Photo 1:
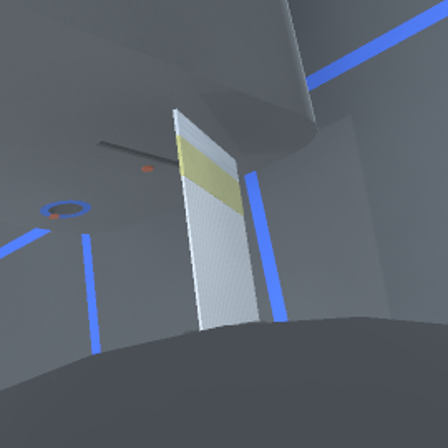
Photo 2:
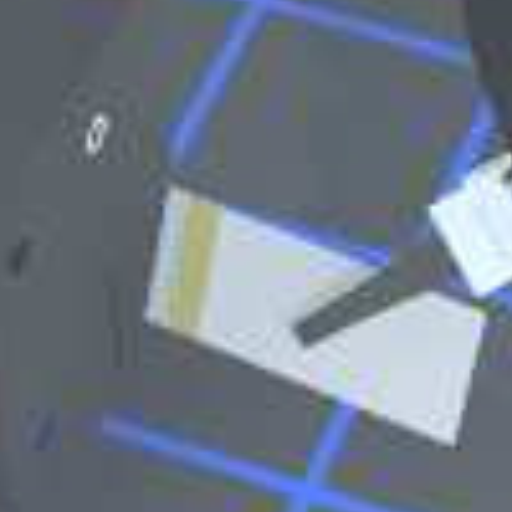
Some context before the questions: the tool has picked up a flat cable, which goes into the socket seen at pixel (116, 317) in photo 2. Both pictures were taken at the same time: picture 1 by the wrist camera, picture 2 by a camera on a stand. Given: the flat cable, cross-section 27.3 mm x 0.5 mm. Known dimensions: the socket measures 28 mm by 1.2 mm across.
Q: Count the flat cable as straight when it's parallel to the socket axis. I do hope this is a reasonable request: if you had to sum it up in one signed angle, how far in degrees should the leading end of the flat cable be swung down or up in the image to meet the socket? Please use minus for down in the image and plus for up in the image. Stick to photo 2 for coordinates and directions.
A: -3°
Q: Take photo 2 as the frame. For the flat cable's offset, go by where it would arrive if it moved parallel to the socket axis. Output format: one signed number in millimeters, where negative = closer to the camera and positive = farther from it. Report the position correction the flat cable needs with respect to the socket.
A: -4.7
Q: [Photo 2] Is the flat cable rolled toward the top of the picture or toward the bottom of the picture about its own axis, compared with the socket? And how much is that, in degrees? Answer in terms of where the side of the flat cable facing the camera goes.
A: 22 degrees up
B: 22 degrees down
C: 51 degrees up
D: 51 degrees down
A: A
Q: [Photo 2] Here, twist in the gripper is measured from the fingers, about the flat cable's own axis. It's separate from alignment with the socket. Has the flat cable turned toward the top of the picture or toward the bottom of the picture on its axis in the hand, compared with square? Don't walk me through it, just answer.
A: down
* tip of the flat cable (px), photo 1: [207, 137]
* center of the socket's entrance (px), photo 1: [162, 160]
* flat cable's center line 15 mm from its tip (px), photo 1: [220, 230]
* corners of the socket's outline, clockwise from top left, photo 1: [97, 144], [102, 142], [218, 173], [213, 175]
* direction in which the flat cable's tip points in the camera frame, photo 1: [-0.10, -0.90, 0.43]
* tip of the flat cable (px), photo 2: [157, 253]
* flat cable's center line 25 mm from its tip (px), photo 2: [287, 306]
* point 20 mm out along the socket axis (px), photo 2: [222, 354]
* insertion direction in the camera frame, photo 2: [-0.92, -0.30, 0.27]
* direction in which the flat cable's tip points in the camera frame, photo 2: [-0.90, -0.35, 0.28]
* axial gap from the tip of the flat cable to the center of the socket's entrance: 0.0018 m
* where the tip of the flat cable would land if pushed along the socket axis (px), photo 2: [148, 250]
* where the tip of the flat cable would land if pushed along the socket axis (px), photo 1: [205, 127]
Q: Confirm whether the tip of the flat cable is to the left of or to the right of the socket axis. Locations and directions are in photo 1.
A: right
